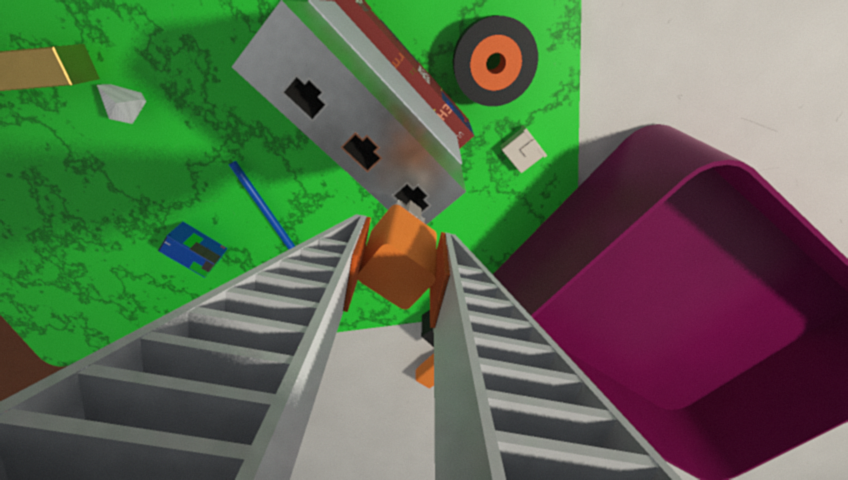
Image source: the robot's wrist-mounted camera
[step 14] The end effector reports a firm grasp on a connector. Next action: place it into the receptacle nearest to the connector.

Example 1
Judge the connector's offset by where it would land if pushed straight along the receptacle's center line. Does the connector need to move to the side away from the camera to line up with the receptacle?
No

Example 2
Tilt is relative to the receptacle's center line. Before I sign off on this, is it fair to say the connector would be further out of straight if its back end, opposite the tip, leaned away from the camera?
No

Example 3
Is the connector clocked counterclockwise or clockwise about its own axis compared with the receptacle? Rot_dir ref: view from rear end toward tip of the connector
Counterclockwise

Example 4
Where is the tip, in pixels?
(406, 215)

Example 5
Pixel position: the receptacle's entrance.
(411, 200)

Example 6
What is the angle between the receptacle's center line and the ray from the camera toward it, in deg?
24.6 degrees

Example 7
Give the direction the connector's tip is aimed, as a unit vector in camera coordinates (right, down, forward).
[0.03, -0.44, 0.90]

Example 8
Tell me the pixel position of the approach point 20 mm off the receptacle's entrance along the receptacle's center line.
(409, 225)

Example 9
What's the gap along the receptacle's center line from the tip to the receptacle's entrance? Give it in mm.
11 mm

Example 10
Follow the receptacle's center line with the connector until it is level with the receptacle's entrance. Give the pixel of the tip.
(408, 203)

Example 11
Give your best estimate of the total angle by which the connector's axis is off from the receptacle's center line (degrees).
3.8 degrees
